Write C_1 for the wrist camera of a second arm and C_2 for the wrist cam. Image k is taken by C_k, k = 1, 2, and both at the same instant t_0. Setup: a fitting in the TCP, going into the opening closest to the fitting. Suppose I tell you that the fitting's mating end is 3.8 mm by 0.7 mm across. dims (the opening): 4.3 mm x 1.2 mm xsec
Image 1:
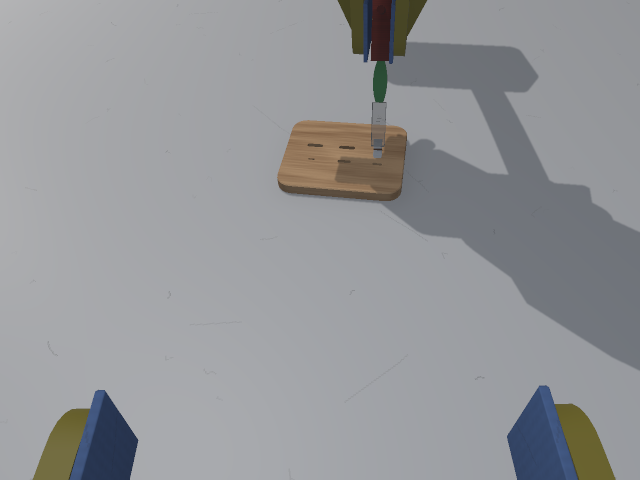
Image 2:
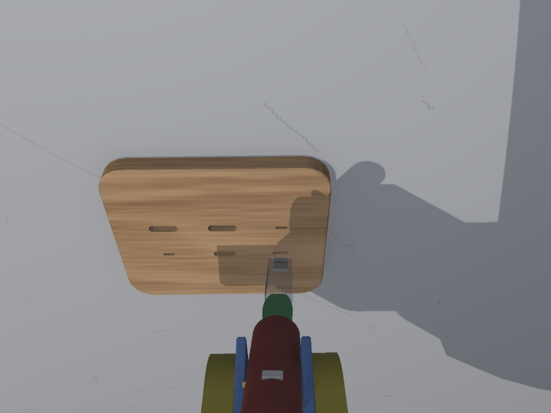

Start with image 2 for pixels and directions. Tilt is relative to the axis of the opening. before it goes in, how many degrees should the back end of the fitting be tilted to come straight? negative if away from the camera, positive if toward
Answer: -29°
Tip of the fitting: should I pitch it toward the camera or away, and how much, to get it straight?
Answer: Toward, 29°
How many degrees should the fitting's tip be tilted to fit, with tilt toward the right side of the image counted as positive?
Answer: -2°
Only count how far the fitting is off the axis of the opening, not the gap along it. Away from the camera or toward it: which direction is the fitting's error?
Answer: Toward the camera.
